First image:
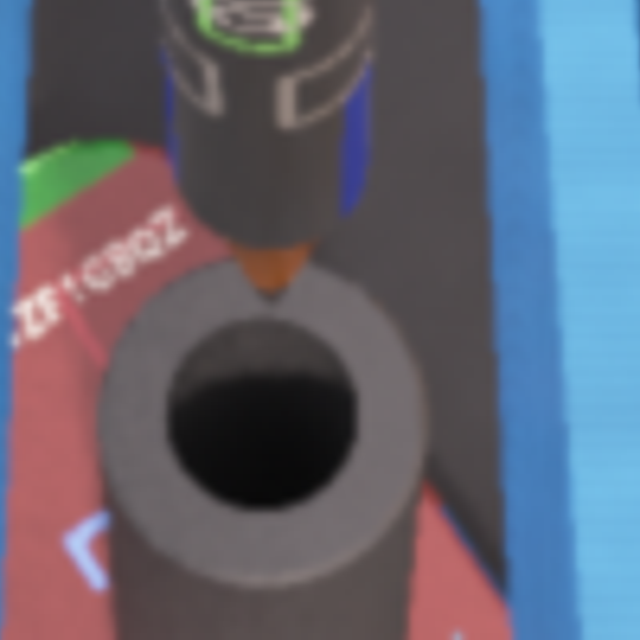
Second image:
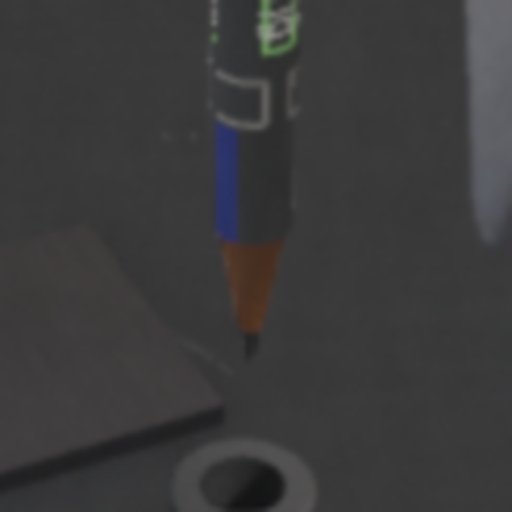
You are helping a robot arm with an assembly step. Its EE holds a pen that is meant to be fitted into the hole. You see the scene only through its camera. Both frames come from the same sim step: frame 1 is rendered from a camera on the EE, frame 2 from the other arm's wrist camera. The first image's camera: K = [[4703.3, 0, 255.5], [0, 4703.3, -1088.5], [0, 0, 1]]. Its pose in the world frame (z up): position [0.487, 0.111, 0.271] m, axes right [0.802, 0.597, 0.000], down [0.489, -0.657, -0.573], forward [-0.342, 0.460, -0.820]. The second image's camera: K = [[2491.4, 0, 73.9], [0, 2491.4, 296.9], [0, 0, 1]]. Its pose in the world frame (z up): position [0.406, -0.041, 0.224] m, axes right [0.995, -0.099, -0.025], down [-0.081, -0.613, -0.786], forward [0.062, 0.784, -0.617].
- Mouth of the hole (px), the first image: (262, 414)
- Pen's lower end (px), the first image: (271, 296)
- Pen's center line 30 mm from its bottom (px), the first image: (268, 65)
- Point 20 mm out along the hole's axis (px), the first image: (262, 285)
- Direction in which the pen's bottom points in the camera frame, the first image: [0.01, 0.57, 0.82]
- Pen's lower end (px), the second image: (249, 358)
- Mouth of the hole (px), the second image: (242, 485)
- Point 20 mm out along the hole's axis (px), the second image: (245, 353)
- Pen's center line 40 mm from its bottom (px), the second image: (255, 58)
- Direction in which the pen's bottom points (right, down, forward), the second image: [0.03, 0.78, 0.62]
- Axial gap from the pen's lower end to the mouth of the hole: 19 mm
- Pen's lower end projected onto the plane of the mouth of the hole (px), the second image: (246, 484)
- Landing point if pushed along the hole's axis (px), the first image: (270, 418)

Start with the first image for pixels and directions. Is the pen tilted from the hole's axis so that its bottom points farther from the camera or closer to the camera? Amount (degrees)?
0°
